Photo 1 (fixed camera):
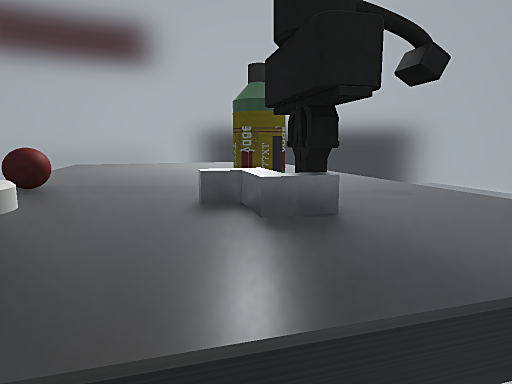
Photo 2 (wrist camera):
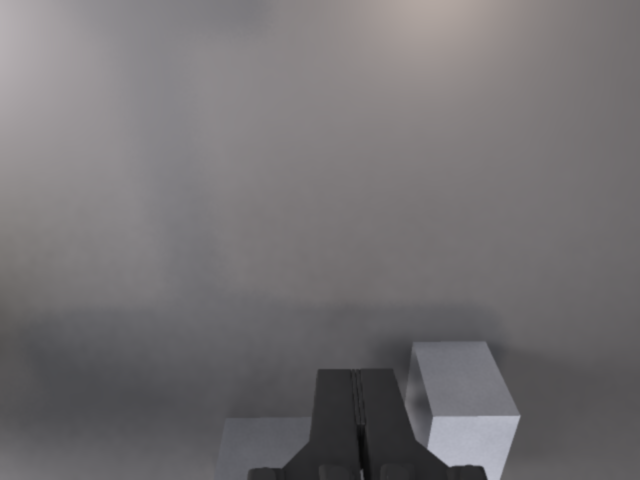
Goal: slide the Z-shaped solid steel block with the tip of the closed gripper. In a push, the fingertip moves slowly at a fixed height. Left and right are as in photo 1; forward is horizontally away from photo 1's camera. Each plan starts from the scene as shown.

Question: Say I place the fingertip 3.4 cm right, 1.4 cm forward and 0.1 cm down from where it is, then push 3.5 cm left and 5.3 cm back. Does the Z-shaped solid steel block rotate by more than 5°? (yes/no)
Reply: yes

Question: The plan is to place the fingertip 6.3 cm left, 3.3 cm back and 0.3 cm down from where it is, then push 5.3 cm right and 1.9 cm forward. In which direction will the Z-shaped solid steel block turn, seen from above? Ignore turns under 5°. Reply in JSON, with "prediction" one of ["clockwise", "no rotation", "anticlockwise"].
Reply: {"prediction": "anticlockwise"}

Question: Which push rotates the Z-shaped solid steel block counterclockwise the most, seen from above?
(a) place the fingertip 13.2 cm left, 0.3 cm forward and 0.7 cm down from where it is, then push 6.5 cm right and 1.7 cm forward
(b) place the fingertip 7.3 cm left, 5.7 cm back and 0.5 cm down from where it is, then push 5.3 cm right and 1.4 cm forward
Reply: (b)

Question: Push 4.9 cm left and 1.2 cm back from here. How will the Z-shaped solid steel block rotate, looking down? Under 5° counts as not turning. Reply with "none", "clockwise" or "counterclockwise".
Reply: none

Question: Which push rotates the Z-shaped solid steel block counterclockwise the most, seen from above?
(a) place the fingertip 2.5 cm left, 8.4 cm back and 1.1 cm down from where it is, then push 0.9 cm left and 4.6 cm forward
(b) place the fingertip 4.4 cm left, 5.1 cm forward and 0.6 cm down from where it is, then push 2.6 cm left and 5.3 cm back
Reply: (b)

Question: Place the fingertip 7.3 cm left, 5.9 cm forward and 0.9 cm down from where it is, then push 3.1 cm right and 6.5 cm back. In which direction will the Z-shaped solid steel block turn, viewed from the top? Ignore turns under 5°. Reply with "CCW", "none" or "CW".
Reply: none

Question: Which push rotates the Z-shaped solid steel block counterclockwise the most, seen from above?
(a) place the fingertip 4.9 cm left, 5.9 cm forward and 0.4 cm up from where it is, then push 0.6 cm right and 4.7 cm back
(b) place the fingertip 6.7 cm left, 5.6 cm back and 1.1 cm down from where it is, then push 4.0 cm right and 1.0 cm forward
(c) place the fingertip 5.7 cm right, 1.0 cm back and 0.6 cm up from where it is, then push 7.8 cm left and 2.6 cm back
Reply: (b)
